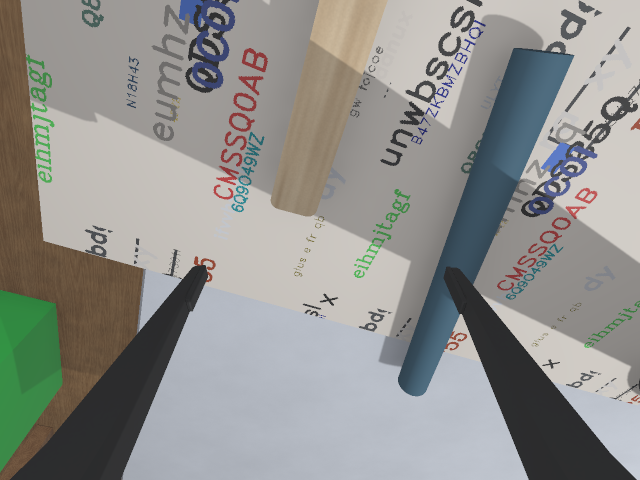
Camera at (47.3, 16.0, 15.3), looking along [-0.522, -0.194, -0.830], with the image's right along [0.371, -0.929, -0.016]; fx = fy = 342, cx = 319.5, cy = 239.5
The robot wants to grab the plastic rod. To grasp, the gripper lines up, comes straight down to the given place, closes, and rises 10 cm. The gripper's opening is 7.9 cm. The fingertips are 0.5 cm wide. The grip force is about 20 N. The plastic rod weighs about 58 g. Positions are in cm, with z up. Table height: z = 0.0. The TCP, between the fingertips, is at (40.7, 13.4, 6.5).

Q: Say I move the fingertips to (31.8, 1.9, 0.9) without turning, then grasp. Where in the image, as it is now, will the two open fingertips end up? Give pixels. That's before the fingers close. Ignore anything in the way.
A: (375, 363) and (494, 365)

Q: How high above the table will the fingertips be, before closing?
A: 0.9 cm

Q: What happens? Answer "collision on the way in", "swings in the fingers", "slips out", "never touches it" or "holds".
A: holds
